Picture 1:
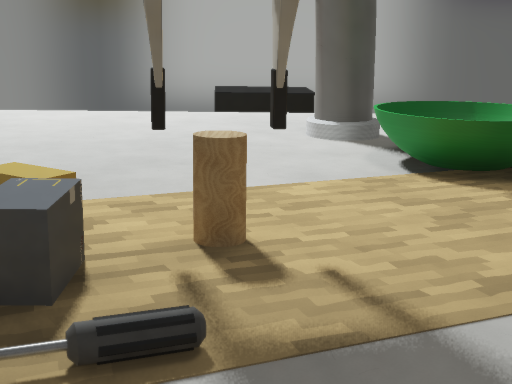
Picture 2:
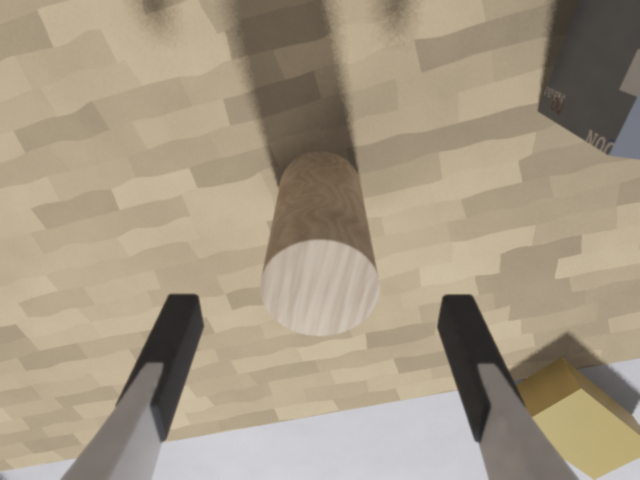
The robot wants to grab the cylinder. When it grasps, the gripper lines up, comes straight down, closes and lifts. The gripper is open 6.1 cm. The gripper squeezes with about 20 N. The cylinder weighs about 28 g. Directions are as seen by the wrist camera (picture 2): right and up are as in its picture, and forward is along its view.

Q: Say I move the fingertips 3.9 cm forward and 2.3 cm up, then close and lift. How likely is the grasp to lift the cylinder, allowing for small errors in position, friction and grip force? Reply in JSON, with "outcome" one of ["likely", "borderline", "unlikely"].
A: {"outcome": "likely"}

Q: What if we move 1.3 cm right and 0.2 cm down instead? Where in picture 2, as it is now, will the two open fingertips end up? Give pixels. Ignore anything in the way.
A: (253, 318) and (490, 318)
